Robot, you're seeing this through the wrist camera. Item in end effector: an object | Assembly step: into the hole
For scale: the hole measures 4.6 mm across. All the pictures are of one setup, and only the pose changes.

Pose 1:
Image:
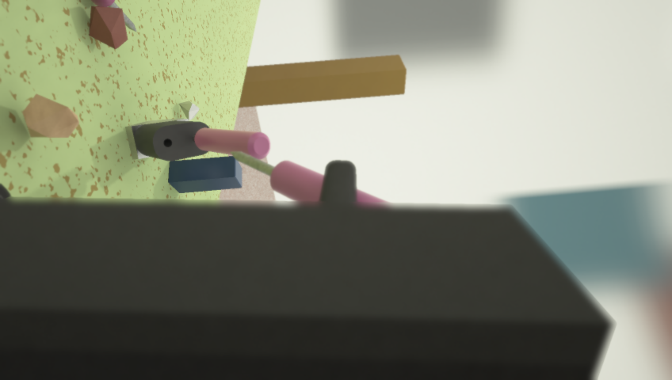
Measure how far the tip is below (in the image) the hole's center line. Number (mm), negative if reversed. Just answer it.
0
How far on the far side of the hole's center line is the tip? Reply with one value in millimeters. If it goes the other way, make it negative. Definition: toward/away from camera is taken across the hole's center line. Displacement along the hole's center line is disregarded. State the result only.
-1
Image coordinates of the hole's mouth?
(167, 142)
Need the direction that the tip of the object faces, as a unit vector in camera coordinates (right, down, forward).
[-0.73, -0.32, 0.60]

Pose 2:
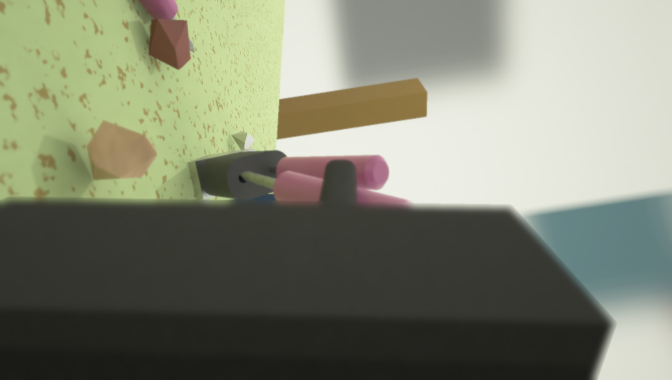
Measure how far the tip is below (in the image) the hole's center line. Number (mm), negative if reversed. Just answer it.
-2
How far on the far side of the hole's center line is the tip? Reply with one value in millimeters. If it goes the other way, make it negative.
-3
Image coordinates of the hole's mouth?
(243, 177)
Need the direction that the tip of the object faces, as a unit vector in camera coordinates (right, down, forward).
[-0.69, -0.18, 0.70]

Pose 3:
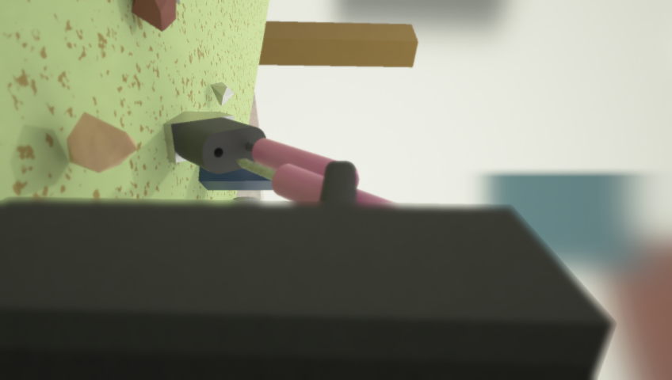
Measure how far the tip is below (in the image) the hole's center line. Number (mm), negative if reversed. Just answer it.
0
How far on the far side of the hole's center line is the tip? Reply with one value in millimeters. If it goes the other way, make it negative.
0
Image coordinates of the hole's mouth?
(218, 152)
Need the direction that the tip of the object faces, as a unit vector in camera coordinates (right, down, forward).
[-0.71, -0.27, 0.65]
